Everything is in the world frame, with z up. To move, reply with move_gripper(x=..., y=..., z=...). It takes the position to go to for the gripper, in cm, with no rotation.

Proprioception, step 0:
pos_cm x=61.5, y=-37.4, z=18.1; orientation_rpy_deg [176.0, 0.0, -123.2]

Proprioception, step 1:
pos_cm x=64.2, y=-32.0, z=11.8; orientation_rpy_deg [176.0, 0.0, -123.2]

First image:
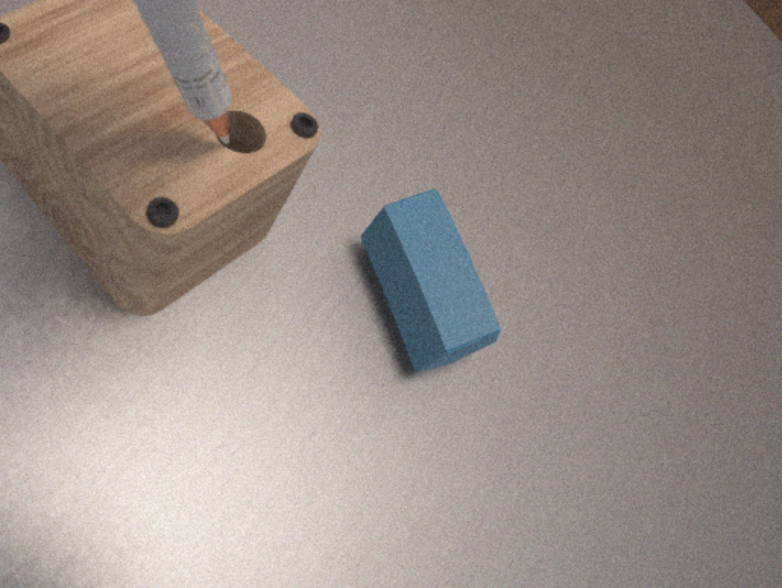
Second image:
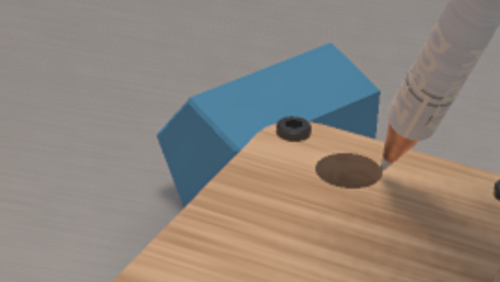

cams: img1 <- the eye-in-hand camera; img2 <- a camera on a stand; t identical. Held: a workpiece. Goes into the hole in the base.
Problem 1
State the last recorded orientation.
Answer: [176.0, 0.0, -123.2]
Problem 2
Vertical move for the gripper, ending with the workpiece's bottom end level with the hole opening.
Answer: move_gripper(x=64.2, y=-32.0, z=11.6)
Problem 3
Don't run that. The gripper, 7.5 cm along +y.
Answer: move_gripper(x=64.2, y=-24.5, z=11.8)
